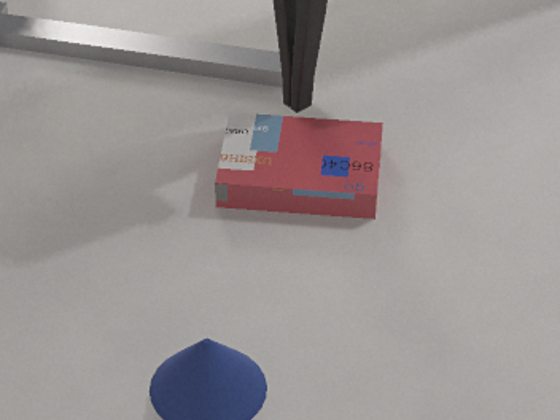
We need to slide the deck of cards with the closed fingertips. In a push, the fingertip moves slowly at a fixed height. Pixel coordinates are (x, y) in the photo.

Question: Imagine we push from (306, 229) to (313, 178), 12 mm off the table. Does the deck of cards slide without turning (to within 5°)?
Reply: No
